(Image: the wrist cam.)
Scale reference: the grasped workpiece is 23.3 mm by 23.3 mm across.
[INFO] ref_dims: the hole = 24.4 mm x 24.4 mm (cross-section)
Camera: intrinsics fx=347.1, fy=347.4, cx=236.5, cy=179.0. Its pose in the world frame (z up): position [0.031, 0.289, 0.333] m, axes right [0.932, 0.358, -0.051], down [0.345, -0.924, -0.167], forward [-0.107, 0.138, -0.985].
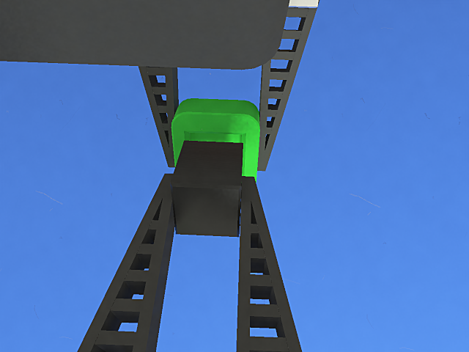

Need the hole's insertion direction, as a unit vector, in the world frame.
[-0.26, 0.66, -0.70]

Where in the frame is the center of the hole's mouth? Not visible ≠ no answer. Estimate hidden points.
(215, 158)

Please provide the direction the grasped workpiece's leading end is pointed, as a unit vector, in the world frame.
[-0.25, 0.66, -0.70]

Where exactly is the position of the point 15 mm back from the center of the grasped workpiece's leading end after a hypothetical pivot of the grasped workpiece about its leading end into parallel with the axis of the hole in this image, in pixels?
(210, 187)

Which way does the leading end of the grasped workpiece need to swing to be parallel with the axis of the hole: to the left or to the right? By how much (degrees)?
0°

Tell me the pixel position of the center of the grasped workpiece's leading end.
(214, 165)

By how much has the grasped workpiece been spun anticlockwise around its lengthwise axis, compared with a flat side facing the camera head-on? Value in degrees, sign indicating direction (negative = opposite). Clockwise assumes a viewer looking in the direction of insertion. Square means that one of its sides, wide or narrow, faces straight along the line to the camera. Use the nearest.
+8

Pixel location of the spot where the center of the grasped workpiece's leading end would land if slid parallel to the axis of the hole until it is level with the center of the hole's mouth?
(218, 140)

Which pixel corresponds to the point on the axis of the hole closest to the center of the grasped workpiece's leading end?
(211, 184)

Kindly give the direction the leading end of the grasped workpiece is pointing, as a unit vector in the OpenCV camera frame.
[0.04, -0.58, 0.81]

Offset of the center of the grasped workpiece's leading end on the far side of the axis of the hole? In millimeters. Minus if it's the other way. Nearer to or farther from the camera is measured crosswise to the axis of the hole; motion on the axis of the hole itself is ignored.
-10

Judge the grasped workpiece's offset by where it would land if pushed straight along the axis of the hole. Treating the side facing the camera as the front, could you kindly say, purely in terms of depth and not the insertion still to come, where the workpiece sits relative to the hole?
In front of it

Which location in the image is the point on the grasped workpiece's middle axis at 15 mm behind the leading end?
(210, 187)
